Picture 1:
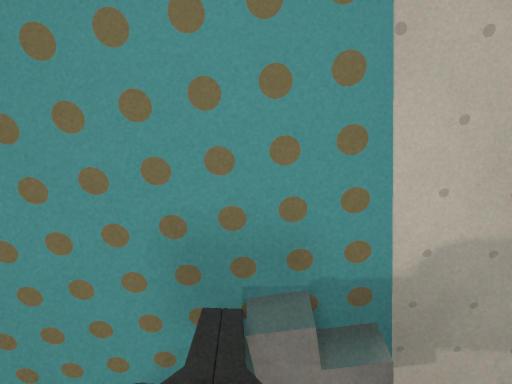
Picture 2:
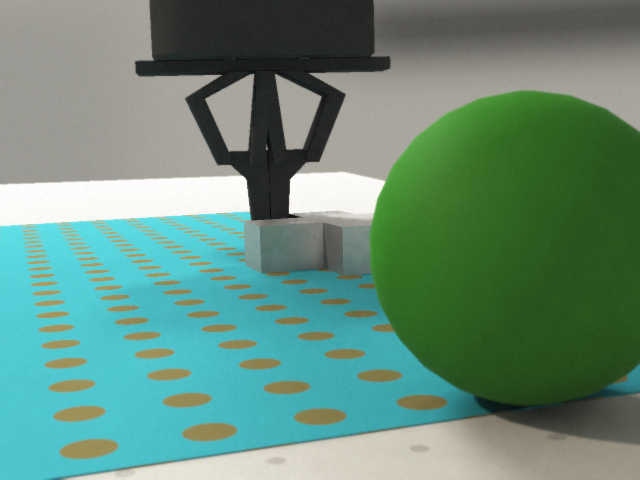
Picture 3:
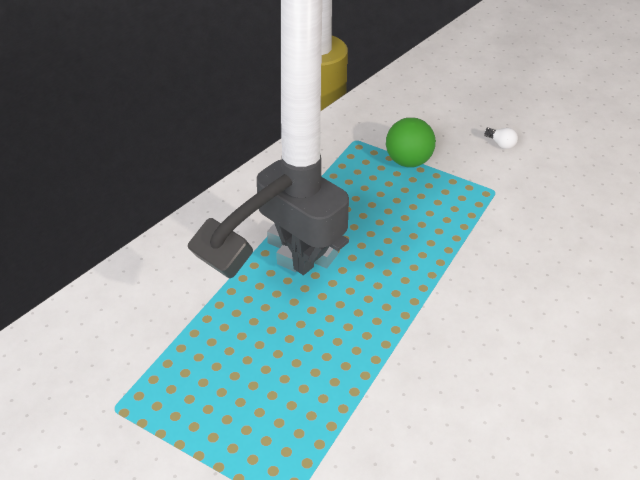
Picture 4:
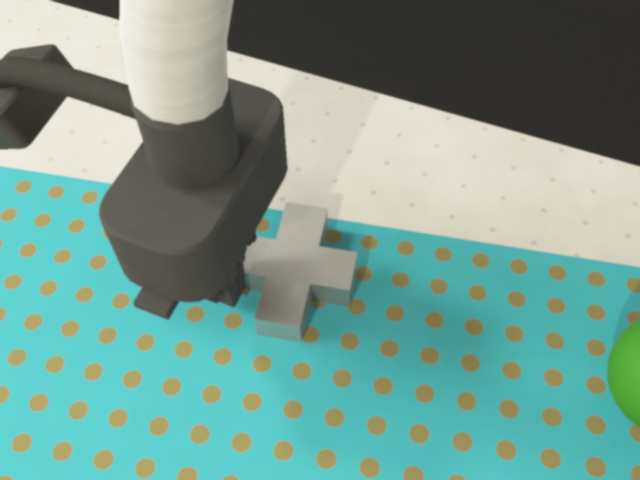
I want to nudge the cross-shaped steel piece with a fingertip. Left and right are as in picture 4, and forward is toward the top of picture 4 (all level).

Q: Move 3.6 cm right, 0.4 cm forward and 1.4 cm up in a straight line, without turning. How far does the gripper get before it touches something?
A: About 0.1 cm
